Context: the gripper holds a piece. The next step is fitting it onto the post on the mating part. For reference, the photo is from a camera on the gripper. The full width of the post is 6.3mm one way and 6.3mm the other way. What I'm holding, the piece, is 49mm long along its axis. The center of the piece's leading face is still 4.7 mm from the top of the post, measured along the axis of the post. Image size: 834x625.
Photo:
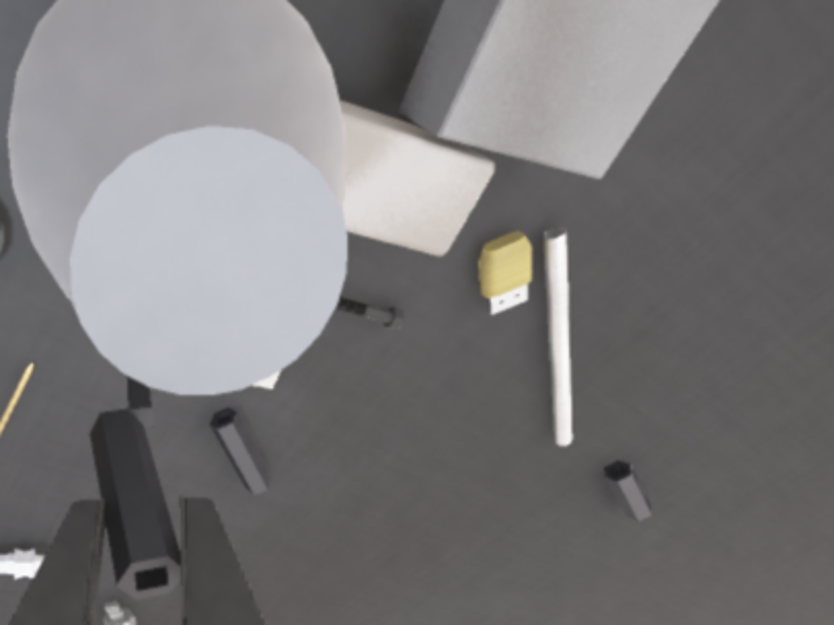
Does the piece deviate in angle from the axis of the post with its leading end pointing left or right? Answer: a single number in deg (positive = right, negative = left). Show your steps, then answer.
Leading end at (116, 428)
30 mm back along its center line: (135, 511)
If it were straight, that would be at (118, 514)
The difference has a component of 17.8 px right
At about 4.5 px/mm, that's 17.8 / 4.5 = 4.0 mm
Its back end leans asin(4.0 / 30) = 8° that way, so its leading end points left
Final answer: -8
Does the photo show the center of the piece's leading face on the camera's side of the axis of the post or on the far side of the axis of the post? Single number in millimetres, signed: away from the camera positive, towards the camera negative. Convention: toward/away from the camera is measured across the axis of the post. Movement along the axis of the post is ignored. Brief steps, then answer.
Leading end at (116, 428), post at (140, 417)
Gap along the axis ≈ 4.7 mm
Pushed straight on, it lands at (116, 417)
Its miss has a component of 1.7 px towards the camera
Scale that way ≈ 2.94 px/mm
Offset = 1.7 / 2.94 = 0.6 mm
Final answer: -0.6
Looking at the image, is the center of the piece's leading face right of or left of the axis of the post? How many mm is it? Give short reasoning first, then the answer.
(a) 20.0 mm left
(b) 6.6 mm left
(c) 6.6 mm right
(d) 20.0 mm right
Leading end at (116, 428), post at (140, 417)
Gap along the axis ≈ 4.7 mm
Pushed straight on, it lands at (116, 417)
Its miss has a component of 24.7 px left
Scale that way ≈ 3.75 px/mm
Offset = 24.7 / 3.75 = 6.6 mm
Final answer: b
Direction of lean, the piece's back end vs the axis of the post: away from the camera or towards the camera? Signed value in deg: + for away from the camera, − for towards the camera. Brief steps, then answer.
If it were straight, the piece would be seen about 39° from end-on
It's seen about 39° from end-on
Its back end leans 39 - 39 = 0°
Final answer: 0
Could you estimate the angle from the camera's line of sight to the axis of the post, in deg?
38
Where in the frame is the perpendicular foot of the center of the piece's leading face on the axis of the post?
(141, 429)
